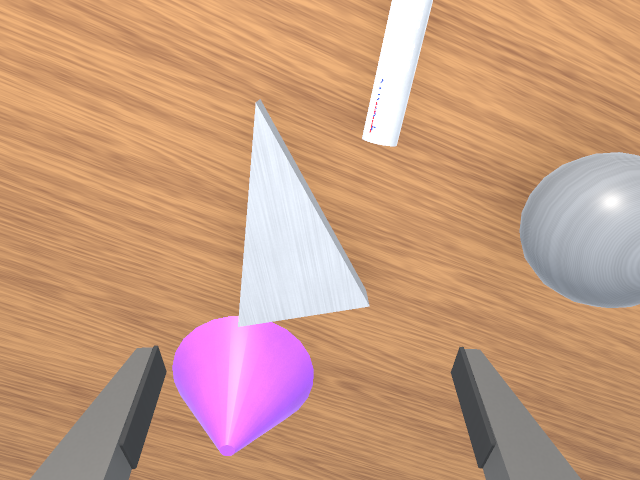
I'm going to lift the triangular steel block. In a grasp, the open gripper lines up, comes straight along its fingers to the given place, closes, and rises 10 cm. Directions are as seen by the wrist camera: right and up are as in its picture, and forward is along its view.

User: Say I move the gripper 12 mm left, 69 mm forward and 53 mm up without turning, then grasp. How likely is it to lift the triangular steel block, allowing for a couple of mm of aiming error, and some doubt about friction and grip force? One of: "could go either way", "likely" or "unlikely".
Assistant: could go either way

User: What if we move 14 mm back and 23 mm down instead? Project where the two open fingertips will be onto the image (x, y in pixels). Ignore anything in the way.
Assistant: [144, 452] and [470, 452]

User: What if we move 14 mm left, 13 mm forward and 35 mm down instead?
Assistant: [136, 448] and [402, 448]

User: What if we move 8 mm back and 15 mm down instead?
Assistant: [152, 415] and [463, 415]

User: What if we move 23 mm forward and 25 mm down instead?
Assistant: [185, 408] and [435, 408]
